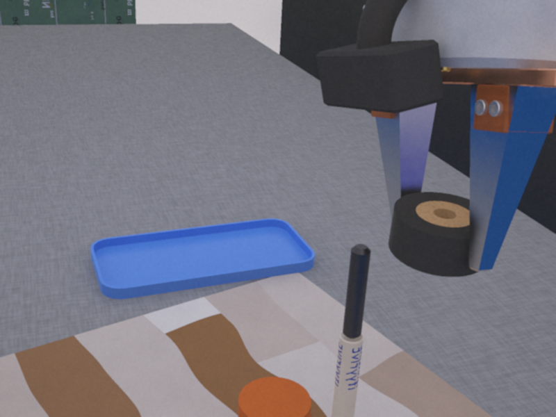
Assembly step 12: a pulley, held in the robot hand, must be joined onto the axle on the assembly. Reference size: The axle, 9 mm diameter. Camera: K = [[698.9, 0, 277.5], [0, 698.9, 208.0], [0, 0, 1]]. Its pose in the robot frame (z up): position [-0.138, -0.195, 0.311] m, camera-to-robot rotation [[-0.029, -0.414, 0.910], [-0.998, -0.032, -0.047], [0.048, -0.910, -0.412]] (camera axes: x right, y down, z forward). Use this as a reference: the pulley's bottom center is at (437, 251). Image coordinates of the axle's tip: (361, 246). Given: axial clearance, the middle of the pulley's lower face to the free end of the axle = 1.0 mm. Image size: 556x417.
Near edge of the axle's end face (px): (360, 249)
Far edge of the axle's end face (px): (362, 244)
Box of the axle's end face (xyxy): [355, 243, 367, 249]
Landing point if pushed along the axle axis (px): (437, 253)
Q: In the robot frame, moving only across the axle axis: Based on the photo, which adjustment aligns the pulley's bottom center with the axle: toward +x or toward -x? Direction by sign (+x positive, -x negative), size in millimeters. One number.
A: 5
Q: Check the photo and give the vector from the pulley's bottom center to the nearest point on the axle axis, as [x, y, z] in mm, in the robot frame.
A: [4.7, 33.5, 0.0]
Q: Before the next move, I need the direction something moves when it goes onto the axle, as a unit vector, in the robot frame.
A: [0.00, 0.00, -1.00]
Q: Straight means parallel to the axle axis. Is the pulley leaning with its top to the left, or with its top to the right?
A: Top to the right
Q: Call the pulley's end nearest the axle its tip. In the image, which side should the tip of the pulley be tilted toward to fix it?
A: Right
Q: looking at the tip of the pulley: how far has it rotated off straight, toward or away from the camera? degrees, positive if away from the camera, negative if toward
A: +2°
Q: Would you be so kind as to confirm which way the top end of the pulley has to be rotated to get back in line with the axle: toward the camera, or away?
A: Away
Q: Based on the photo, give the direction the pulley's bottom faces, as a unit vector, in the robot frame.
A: [0.04, 0.02, -1.00]
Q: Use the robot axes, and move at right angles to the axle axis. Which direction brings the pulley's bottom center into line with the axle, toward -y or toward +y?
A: +y
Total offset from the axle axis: 34 mm
